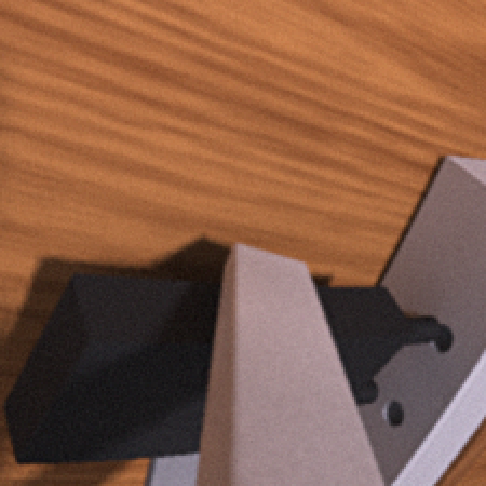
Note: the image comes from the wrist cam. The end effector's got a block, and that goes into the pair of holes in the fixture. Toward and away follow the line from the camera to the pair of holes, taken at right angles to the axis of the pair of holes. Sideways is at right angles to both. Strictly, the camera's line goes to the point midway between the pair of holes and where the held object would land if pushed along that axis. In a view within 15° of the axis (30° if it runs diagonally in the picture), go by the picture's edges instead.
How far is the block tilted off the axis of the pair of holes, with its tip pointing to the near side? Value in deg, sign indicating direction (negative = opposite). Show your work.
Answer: If it were straight, the block would be seen about 43° from end-on
It's seen about 41° from end-on
Its back end leans 43 - 41 = 2° to the near side, so its tip points to the far side
=> -2
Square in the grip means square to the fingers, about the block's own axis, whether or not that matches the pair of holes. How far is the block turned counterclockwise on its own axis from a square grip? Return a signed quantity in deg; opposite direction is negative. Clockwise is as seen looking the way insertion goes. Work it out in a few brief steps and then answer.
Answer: Across its tip, its midline runs from (393, 351) to (406, 371)
Square in the fingers, that would run from (392, 353) to (407, 369)
So it's rolled about 11° clockwise
=> -11
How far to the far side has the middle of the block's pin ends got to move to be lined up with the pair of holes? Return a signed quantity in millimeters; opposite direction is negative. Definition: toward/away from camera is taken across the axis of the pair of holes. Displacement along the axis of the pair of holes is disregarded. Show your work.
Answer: Tip at (400, 361), pair of holes at (417, 377)
Gap along the axis ≈ 0.8 mm
Pushed straight in, it lands at (402, 360)
Its miss has a component of 11.3 px to the far side
Scale that way ≈ 3.67 px/mm
Offset = 11.3 / 3.67 = 3.1 mm
=> -3.1
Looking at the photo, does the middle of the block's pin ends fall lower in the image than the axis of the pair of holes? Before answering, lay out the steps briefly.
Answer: Tip at (400, 361), pair of holes at (417, 377)
Gap along the axis ≈ 0.8 mm
Pushed straight in, it lands at (402, 360)
Its miss has a component of 19.3 px toward the top of the picture
Scale that way ≈ 4.79 px/mm
Offset = 19.3 / 4.79 = 4.0 mm
=> no
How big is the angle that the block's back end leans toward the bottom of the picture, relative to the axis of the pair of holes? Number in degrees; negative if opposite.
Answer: -2
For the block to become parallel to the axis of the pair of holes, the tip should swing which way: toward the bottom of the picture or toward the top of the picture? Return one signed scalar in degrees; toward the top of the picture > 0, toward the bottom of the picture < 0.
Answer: 2
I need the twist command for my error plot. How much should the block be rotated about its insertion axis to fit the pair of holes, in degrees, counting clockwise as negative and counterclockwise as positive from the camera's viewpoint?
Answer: 11°
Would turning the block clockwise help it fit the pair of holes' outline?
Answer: No.
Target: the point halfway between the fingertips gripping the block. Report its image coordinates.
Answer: (223, 356)
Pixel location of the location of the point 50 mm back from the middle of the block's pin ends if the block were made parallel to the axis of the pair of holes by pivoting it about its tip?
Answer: (184, 389)
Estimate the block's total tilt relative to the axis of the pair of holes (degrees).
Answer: 3°
